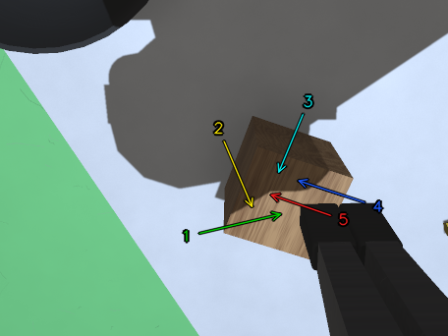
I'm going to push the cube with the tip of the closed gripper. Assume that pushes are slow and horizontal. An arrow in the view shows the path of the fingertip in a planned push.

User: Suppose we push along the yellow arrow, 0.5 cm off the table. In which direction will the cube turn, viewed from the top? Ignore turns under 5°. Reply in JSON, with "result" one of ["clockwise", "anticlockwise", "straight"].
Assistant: {"result": "anticlockwise"}
